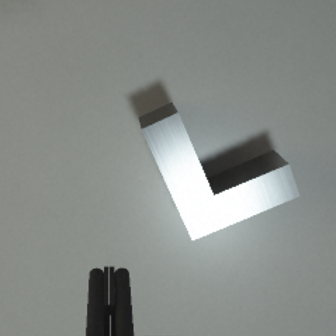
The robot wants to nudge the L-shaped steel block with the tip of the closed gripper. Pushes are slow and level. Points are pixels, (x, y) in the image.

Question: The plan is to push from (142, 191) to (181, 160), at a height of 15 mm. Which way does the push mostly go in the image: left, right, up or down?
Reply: right

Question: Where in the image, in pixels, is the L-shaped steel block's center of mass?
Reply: (208, 177)

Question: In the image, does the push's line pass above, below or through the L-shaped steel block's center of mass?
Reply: Above it

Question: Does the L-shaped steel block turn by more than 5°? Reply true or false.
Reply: true
